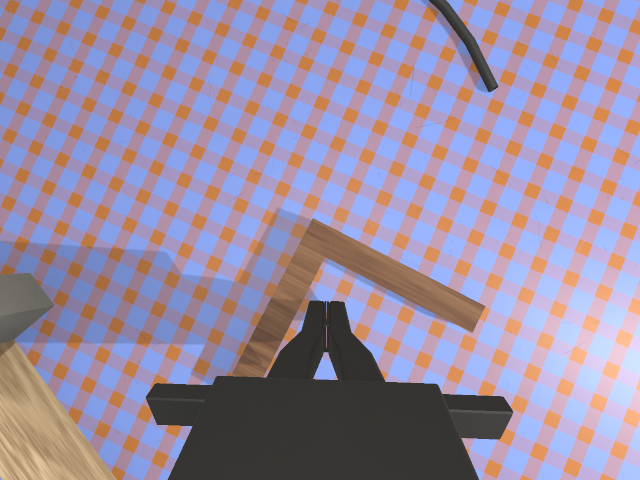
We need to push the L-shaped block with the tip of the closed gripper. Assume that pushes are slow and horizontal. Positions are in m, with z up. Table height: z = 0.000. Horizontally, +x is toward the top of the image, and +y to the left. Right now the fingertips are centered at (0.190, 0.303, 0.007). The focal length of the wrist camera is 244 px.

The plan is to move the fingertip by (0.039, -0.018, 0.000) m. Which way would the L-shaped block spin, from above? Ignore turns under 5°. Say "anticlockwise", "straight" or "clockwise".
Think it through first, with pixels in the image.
The push goes from (326, 313) to (358, 241).
In the image, it goes mostly up.
The center of mass is at (334, 296).
The push's line passes through the center of mass.
Pushing up, through the center of mass, slides it with almost no turn.
Answer: straight

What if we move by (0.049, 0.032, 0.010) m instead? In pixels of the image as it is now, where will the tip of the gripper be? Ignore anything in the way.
(264, 222)

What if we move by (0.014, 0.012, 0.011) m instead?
(303, 291)
